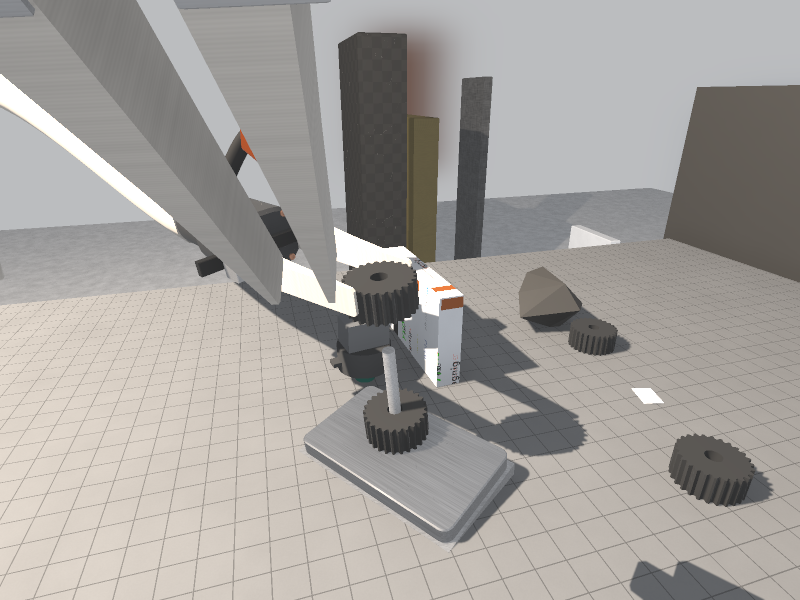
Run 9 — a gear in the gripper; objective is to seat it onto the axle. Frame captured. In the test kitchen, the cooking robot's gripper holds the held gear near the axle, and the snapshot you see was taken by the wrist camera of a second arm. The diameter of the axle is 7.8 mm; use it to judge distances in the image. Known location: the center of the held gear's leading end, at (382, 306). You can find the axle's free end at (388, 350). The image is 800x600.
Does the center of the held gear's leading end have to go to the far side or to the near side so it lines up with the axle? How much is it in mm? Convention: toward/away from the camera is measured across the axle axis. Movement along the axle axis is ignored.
0.9 mm to the far side

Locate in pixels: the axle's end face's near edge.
(388, 353)

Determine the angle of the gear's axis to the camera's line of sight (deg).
60

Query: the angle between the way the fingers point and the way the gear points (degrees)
90

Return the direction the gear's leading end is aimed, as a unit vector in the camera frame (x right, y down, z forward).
[0.08, 0.87, 0.49]

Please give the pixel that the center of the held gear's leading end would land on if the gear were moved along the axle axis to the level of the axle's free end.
(387, 351)
